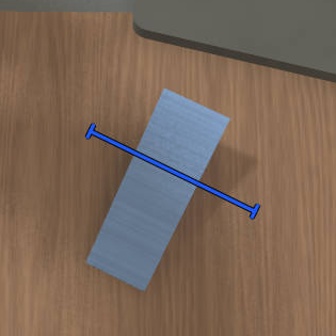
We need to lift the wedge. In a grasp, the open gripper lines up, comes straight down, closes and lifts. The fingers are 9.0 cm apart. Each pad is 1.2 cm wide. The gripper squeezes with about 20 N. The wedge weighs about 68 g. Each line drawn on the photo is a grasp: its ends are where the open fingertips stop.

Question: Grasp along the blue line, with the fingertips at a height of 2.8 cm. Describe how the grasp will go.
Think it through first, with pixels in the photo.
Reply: Open fingertips: (90, 131) and (254, 211)
Way in: clear.
The fingers overlap it by 0.8 cm from their tips.
Width at the pads: 3.3 cm
Once gripped, the pads press on it head-on.
Weight: about 68 g
Center of mass: (163, 177), 0.2 cm horizontally from the middle of where it's gripped
The pads can hold that.
Answer: It's held firmly, and lifts cleanly.
